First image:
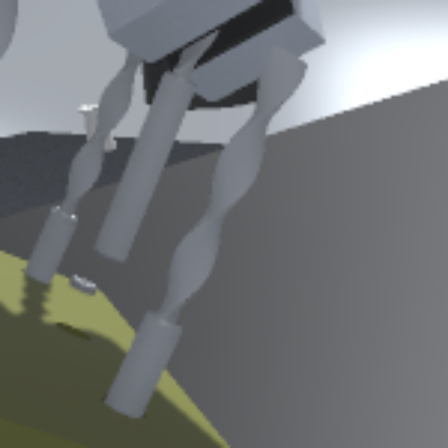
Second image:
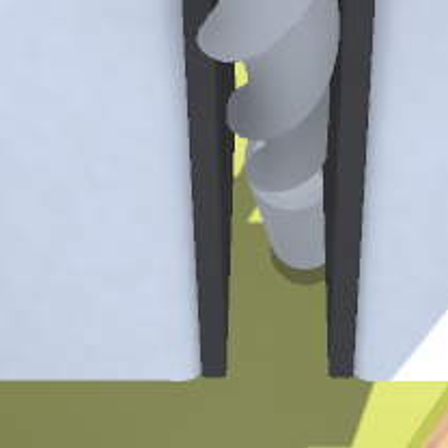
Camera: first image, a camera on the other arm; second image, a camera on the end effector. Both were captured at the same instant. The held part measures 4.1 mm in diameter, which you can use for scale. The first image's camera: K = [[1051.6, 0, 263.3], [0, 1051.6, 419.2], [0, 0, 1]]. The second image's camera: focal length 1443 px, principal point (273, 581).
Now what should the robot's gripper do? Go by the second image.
It's lined up and straight, so guide it straight in.
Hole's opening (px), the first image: (73, 331)
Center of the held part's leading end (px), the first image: (108, 257)
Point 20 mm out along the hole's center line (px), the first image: (140, 183)
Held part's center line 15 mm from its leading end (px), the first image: (155, 141)
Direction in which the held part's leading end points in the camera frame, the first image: [-0.40, 0.89, 0.20]
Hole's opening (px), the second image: (306, 247)
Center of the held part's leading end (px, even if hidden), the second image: (305, 234)
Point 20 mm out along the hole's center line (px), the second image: (305, 210)
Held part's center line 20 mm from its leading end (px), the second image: (294, 172)
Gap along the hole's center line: 10.2 mm
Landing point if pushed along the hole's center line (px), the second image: (305, 250)
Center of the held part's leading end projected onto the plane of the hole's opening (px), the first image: (74, 331)
